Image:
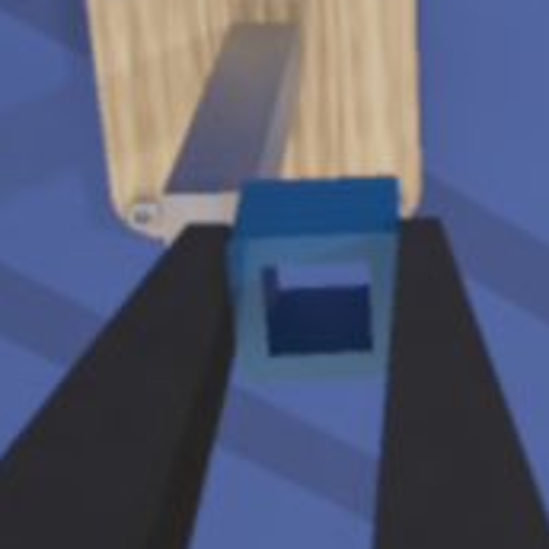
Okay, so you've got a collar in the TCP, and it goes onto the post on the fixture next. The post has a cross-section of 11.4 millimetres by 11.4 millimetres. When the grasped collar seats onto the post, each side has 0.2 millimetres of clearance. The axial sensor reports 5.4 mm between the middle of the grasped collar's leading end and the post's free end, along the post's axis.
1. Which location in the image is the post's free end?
(210, 234)
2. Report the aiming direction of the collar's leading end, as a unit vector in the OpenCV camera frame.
[-0.08, -0.37, 0.93]
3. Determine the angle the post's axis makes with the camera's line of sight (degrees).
31°
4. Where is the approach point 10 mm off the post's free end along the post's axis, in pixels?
(197, 276)
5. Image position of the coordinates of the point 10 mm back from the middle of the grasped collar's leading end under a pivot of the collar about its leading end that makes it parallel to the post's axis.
(318, 288)
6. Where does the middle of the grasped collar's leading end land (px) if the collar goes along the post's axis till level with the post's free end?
(327, 222)
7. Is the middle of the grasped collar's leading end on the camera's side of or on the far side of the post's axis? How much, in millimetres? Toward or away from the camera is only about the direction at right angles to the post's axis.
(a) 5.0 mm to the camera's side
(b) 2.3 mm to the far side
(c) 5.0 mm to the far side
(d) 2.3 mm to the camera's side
a
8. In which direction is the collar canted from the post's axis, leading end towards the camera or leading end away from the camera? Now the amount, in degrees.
0°
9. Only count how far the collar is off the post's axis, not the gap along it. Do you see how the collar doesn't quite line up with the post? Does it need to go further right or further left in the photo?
It needs to go further left.
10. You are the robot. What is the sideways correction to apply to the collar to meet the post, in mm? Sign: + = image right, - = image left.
-14.0 mm
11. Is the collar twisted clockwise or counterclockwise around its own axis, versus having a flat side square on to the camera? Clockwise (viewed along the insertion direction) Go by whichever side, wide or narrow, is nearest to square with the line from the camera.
counterclockwise
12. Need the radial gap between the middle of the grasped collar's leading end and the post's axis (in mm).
14.8 mm
